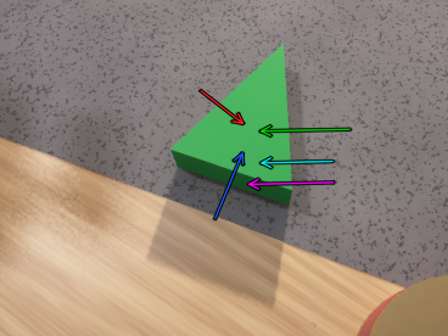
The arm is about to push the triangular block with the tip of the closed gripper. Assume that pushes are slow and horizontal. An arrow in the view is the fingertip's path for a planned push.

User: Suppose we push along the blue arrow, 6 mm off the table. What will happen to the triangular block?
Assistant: It slides along with almost no turn.
